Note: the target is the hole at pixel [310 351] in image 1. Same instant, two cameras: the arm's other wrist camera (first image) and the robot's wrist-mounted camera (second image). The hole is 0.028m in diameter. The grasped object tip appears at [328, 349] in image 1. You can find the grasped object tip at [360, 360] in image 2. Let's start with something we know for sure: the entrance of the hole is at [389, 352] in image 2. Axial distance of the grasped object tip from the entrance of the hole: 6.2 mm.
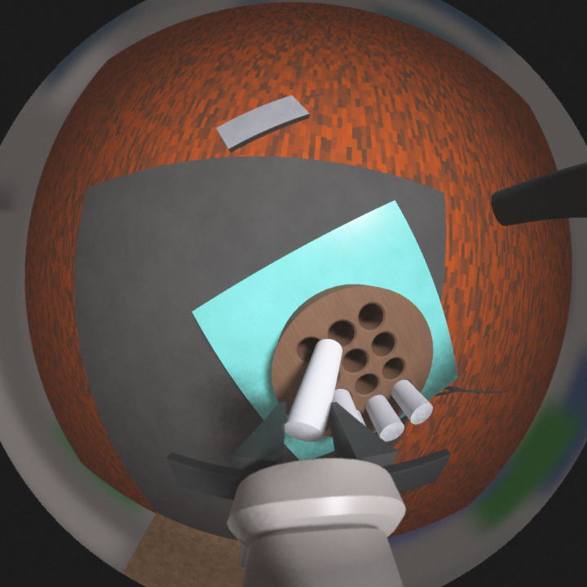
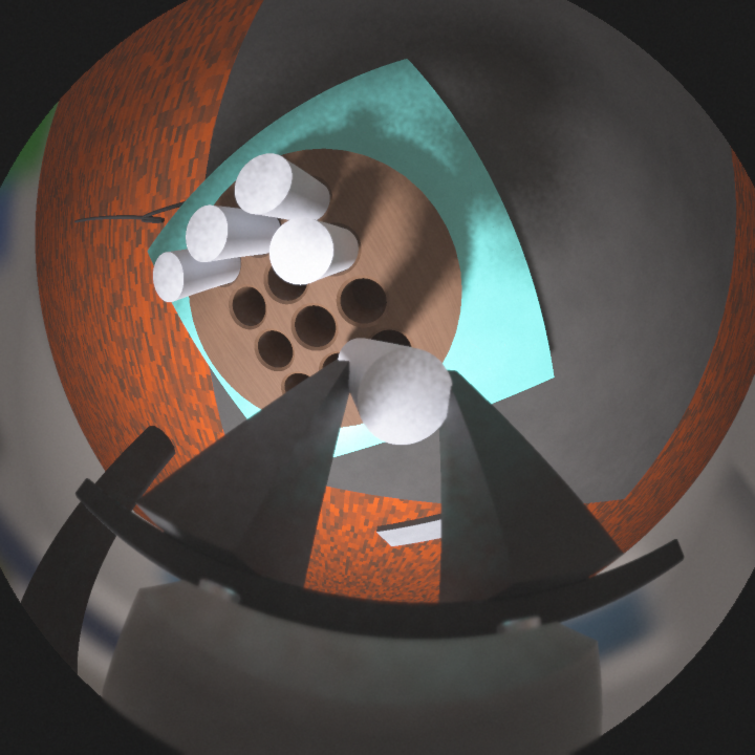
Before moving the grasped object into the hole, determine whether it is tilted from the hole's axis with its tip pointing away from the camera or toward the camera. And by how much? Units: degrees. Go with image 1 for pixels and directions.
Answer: toward, 13 deg
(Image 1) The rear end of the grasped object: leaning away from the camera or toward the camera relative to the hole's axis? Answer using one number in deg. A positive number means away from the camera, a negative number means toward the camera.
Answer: 13
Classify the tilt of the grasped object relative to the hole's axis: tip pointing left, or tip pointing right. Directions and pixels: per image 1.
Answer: right
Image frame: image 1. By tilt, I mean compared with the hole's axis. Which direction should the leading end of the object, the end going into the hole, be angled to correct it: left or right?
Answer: left
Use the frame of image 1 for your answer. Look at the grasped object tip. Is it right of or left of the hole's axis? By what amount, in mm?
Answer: right, 17.7 mm
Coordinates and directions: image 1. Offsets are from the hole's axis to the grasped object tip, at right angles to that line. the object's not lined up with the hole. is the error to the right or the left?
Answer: to the right
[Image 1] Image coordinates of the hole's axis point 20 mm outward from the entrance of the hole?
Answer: [311, 359]
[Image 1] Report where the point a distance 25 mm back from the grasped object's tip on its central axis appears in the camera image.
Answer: [324, 366]
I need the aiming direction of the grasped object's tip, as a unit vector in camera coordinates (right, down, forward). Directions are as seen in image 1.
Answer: [0.30, -0.39, 0.87]
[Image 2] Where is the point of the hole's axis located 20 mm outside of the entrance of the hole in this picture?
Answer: [387, 365]
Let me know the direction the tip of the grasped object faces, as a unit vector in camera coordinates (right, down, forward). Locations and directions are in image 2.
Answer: [-0.20, -0.17, 0.96]
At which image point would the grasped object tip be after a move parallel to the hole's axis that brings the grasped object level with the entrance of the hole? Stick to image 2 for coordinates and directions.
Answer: [361, 356]
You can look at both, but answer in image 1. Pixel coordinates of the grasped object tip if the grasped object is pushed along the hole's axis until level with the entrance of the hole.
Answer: [327, 347]
